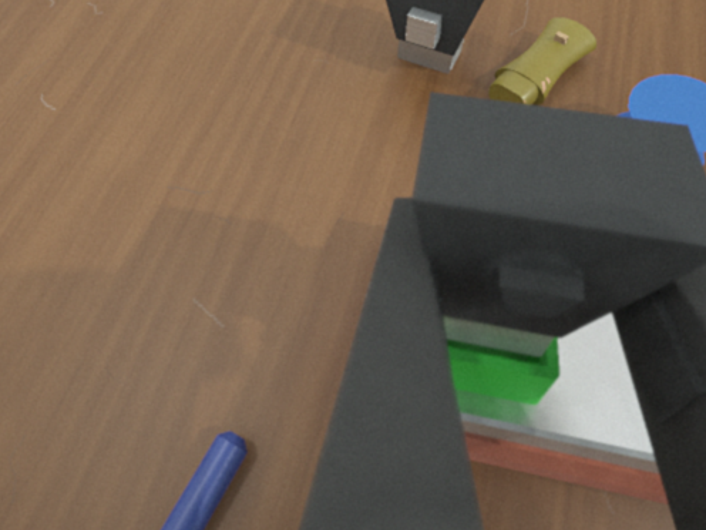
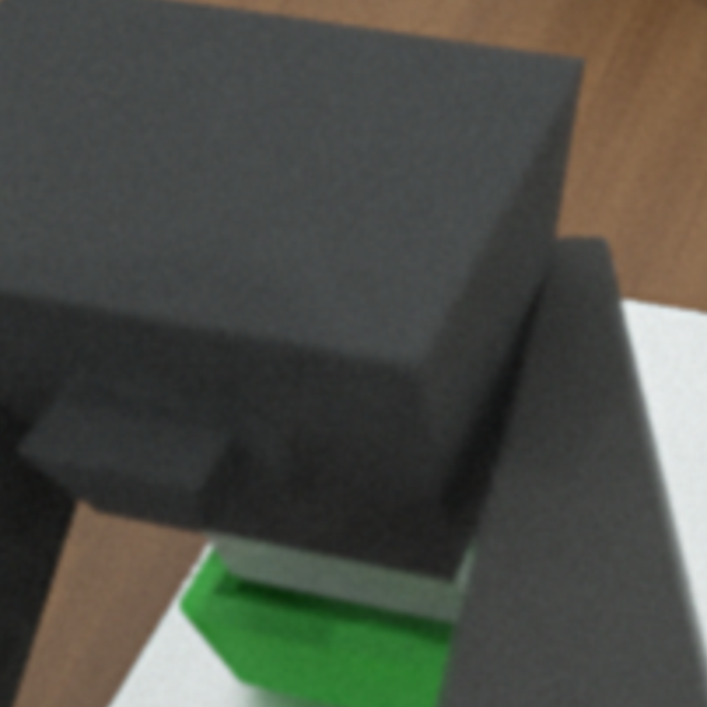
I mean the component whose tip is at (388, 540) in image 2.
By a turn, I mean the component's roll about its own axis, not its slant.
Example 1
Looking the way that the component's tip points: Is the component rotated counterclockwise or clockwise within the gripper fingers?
Clockwise

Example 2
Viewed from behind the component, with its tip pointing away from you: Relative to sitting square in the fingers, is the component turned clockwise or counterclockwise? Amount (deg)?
13 degrees clockwise

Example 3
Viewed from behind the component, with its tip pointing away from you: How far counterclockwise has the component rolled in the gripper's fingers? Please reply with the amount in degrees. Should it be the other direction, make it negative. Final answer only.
-13

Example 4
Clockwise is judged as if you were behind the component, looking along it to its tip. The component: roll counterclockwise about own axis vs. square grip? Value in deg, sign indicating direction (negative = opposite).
-13
